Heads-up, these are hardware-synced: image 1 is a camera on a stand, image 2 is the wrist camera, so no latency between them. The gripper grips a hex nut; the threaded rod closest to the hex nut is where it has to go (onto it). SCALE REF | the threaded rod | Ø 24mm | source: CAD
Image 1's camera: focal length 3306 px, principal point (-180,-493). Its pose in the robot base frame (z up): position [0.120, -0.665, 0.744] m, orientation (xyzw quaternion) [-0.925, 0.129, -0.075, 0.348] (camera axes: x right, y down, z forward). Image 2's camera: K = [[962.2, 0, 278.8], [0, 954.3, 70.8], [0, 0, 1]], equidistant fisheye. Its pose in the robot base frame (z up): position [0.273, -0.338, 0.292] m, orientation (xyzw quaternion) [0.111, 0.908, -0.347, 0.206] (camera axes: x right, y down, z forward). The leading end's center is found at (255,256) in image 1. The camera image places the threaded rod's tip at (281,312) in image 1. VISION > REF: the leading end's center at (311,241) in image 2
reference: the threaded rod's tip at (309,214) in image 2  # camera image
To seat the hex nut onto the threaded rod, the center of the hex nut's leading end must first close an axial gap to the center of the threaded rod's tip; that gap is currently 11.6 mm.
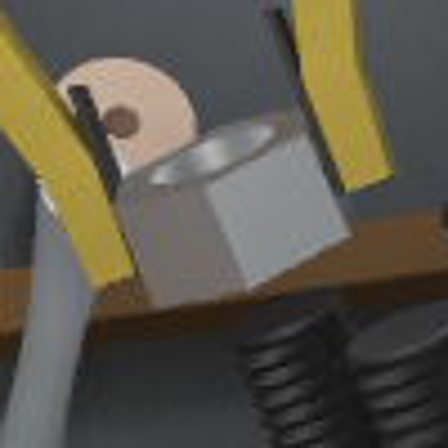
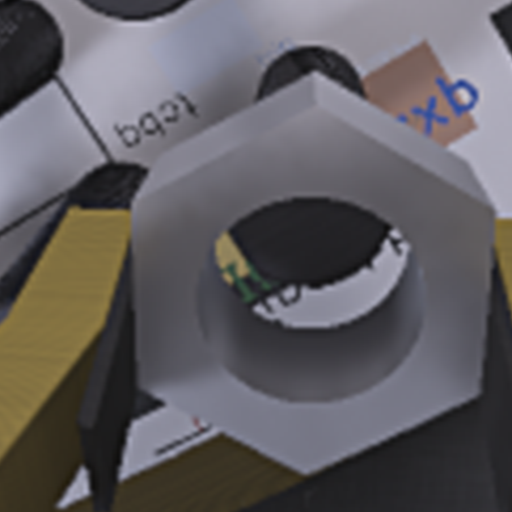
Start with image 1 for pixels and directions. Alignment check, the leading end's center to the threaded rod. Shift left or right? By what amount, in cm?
right, 0.03 cm

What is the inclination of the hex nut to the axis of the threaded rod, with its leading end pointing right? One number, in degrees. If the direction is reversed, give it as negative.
0

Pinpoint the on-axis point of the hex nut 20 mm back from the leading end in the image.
(212,157)

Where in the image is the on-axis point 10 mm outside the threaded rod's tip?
(260,263)

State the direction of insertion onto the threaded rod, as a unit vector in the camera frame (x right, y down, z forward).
[0.40, 0.92, -0.02]

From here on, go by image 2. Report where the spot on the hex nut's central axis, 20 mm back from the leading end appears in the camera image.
(311,303)

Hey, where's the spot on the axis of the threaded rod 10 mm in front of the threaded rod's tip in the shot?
(309,238)

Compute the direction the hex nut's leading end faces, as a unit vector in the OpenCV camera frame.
[0.03, -0.17, 0.98]

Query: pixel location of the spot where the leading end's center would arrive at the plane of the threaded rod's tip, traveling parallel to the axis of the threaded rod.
(311,212)

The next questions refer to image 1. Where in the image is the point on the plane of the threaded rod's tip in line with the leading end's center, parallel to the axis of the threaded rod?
(280,313)

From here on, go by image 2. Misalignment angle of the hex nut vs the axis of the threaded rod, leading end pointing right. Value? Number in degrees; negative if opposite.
0
